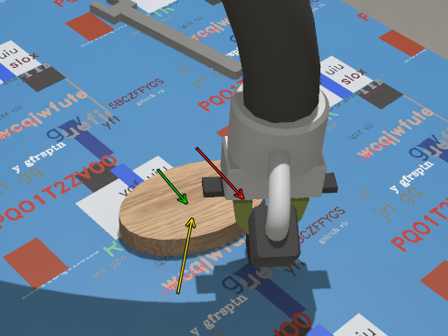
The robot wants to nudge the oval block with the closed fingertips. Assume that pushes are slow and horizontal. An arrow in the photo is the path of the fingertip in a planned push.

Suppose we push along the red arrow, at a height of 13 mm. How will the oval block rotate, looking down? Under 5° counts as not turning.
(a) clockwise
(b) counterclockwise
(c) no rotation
a
